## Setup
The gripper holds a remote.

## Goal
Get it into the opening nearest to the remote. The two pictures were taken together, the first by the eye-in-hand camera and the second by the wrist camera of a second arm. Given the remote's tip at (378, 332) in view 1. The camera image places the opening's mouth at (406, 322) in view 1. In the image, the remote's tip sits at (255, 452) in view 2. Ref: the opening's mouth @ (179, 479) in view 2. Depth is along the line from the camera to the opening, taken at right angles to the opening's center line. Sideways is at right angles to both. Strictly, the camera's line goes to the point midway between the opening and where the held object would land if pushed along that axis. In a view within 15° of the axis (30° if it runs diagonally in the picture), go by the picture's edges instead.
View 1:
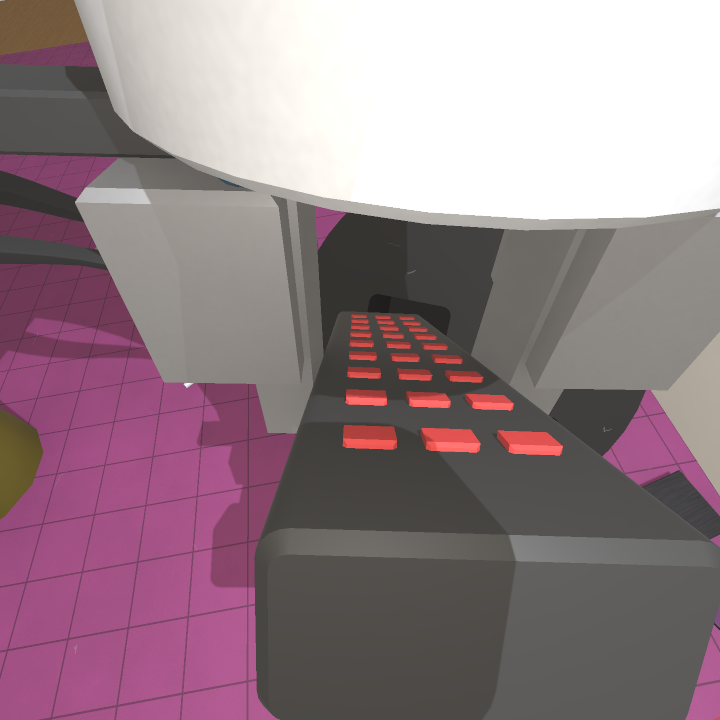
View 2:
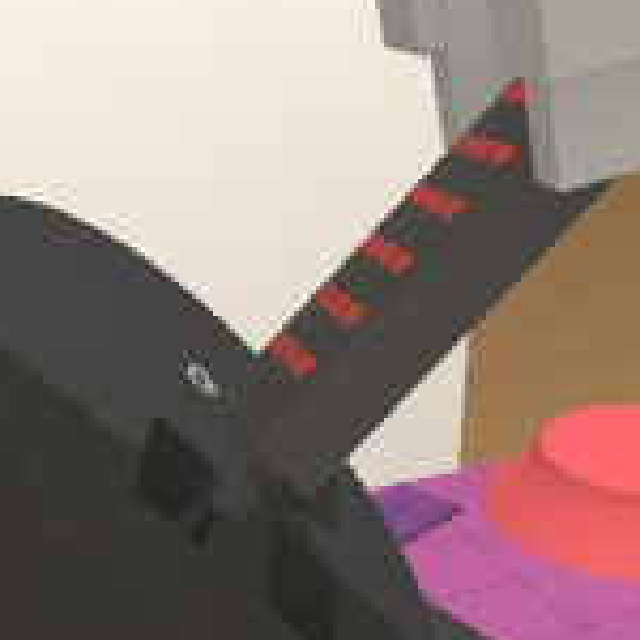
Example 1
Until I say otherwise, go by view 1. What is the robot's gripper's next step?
Swing the remote's rear end 17° left and 3° up in the image, pivoting on its tip. Twist it 7° clockwise, as seen from its rear end. Shift the remote 7.3 mm right and 2.8 mm up in the image. Then guide it straight in.

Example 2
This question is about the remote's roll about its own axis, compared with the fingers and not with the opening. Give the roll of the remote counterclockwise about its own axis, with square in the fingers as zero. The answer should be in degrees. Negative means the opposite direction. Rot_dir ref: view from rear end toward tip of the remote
-1
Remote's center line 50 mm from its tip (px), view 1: (389, 364)
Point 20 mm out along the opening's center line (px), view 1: (396, 326)
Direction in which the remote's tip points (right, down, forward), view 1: [-0.01, -0.23, 0.97]
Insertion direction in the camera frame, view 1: [0.28, -0.16, 0.94]
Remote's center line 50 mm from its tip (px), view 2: (451, 245)
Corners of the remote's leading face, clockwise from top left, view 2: (212, 407), (260, 450), (302, 500), (250, 454)
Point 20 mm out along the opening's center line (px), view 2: (253, 411)
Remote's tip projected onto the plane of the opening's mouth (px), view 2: (191, 509)
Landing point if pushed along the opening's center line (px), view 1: (388, 328)

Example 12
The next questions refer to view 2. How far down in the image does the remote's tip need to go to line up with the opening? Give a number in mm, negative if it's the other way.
-5.7

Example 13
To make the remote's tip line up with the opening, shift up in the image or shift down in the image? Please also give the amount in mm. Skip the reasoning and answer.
Up, 5.7 mm
